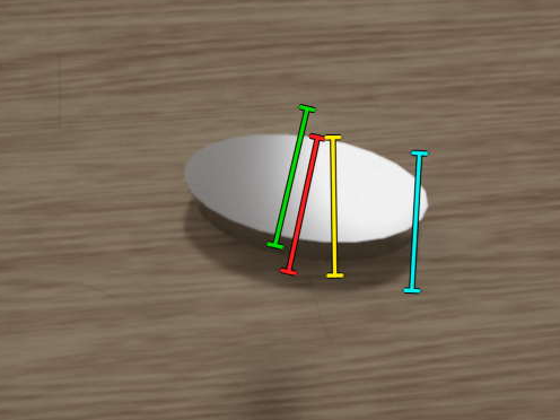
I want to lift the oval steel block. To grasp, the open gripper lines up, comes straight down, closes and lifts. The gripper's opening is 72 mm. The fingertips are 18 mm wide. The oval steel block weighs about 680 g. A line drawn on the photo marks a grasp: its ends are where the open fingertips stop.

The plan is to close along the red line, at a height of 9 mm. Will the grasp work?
Yes
